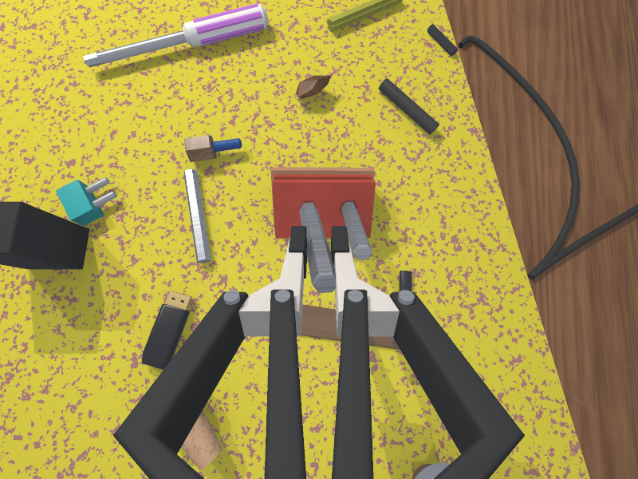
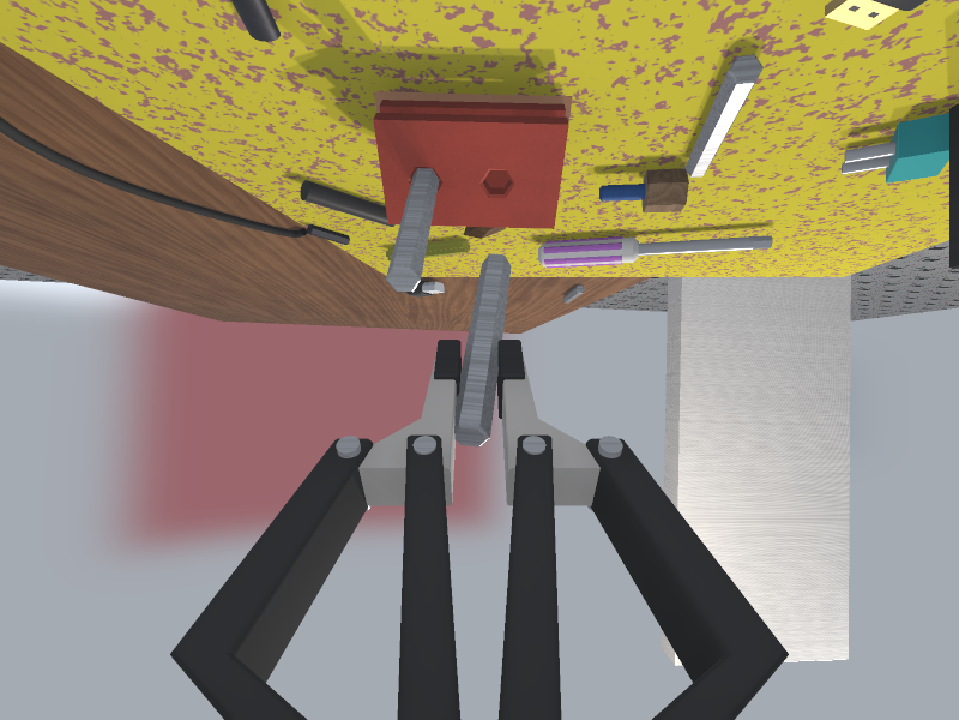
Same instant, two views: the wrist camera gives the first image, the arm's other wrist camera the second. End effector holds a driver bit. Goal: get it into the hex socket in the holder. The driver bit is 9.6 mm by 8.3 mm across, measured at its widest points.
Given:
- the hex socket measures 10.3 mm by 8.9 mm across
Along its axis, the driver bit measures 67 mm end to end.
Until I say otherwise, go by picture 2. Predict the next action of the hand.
Tilt the driver bit's tail end 5 deg right, pivoting on its leading end. Shift the driver bit 11.8 mm towards the camera. Then guide it straight in.
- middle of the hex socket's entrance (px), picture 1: (309, 209)
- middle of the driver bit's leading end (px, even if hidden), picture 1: (308, 209)
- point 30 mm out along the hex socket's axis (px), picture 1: (309, 229)
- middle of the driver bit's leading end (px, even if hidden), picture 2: (496, 264)
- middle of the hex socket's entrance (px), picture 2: (497, 183)
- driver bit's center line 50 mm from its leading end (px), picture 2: (478, 380)
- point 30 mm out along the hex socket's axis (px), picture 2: (496, 231)
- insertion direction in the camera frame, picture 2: [0.03, -0.73, 0.68]
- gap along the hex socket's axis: 30.6 mm
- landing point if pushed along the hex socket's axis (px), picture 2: (497, 214)
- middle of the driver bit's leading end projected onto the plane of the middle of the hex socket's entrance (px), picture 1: (308, 190)
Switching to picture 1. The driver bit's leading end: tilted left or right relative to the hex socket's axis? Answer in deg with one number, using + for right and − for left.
-5
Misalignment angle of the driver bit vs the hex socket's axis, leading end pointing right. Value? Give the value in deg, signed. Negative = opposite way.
-5
